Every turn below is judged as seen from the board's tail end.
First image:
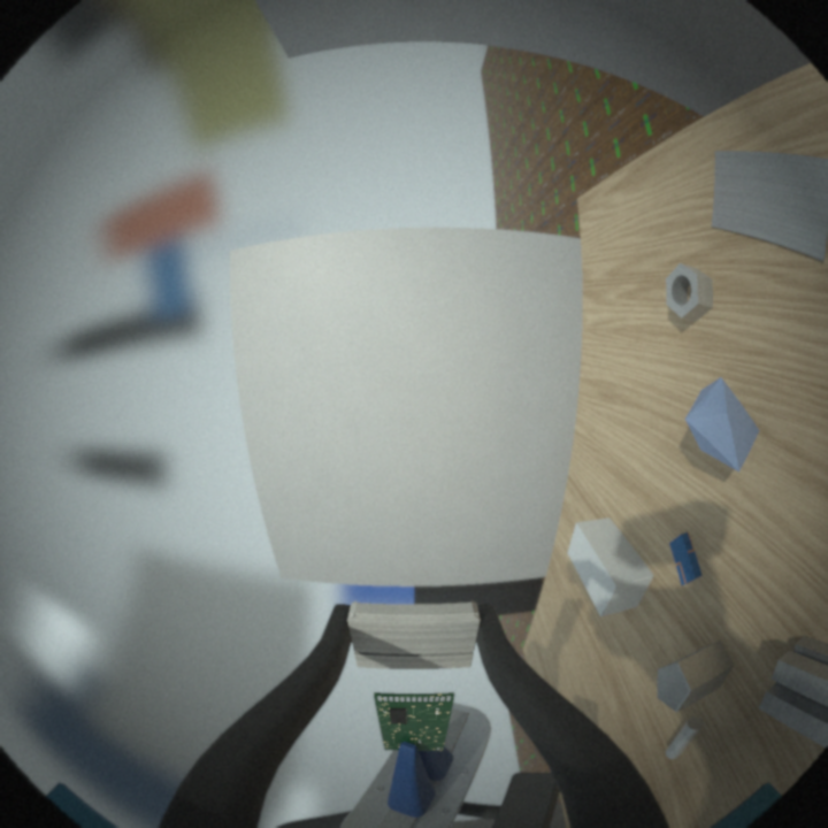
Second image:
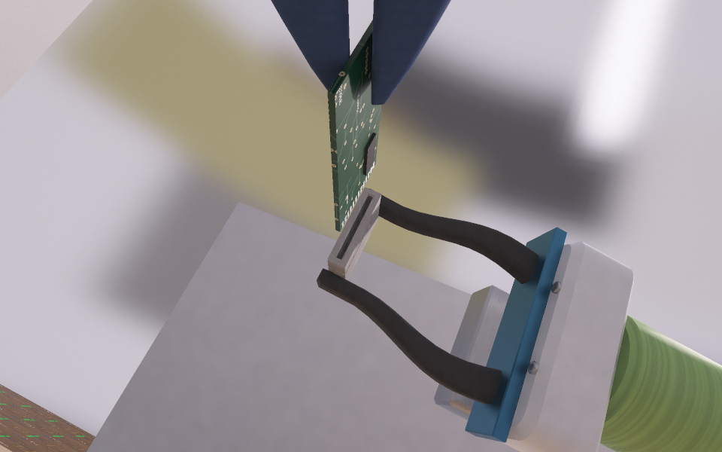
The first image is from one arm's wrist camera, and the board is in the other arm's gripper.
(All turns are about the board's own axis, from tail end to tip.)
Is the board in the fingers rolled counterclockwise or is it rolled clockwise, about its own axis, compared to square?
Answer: Clockwise
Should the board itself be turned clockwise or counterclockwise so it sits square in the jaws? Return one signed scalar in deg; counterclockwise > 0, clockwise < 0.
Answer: 25
